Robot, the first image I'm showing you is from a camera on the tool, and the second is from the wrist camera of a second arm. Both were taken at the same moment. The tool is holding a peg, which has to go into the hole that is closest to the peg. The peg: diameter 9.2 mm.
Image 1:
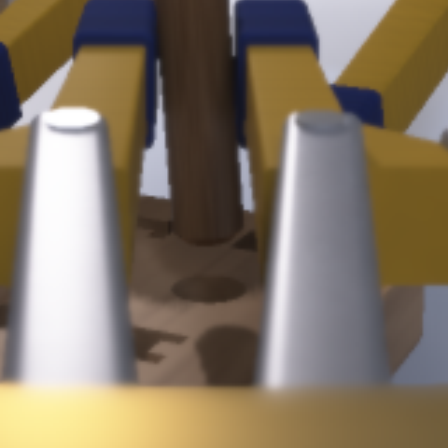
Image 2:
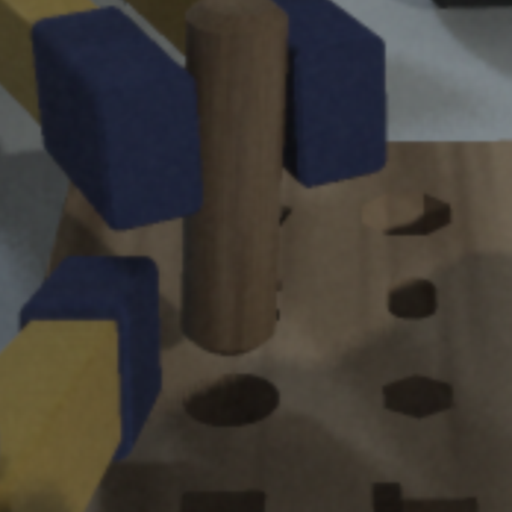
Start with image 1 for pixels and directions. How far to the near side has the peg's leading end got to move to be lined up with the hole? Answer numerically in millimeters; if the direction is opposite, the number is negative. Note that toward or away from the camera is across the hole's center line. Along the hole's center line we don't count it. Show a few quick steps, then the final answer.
Image 1: tip at [209, 237], hole at [208, 288]
Image 2: tip at [228, 338], hole at [231, 399]
Let g be the gap along the axis, d the offset away from image 1's camera, and s the offset to the right in image 1
s ≈ 0.0 mm
In image 1 it looks 6.6 mm out along the axis: 0.93 g + 0.38 d = 6.6
In image 2 it looks 5.9 mm out along the axis: 0.83 g - 0.52 d - 0.19 s = 5.9
Solving: g = 7.1 mm, d = 0.0 mm
Final answer: 0.0
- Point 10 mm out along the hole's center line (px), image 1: [209, 215]
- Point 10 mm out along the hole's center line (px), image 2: [226, 313]
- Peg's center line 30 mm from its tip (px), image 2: [235, 52]
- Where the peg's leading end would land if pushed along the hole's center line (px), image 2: [231, 399]
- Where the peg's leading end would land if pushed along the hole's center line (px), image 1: [208, 289]
